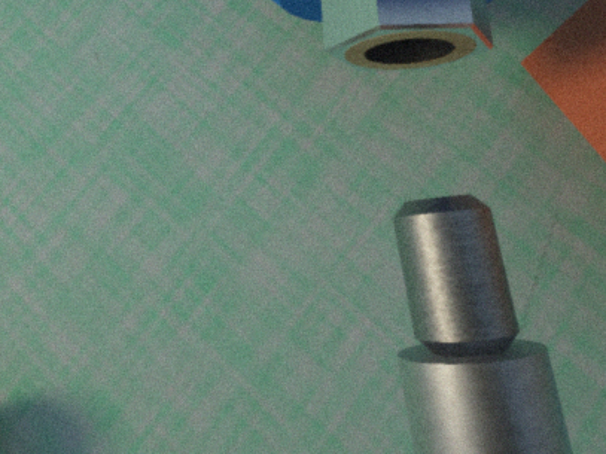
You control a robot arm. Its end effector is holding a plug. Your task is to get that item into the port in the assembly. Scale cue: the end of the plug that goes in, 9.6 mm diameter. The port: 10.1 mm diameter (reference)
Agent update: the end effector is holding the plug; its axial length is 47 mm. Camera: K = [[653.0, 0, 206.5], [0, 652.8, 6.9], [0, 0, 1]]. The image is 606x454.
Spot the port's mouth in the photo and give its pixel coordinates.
(408, 51)
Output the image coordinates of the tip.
(437, 198)
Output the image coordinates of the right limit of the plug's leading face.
(471, 194)
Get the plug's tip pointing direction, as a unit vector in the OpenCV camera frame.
[-0.10, -0.93, 0.34]
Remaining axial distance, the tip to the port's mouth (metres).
0.017 m
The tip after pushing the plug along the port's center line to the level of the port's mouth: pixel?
(418, 45)
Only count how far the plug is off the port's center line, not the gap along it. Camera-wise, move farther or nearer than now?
Farther
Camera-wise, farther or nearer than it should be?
Nearer
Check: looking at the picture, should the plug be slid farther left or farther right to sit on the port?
Farther left
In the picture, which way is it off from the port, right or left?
right
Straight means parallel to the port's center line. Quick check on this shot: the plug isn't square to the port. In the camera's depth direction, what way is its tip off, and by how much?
Toward the camera, 3°
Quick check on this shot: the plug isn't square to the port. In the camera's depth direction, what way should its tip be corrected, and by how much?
Away from the camera, 3°
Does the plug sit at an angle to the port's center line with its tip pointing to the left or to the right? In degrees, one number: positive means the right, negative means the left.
-5
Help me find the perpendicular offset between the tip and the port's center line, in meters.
0.002
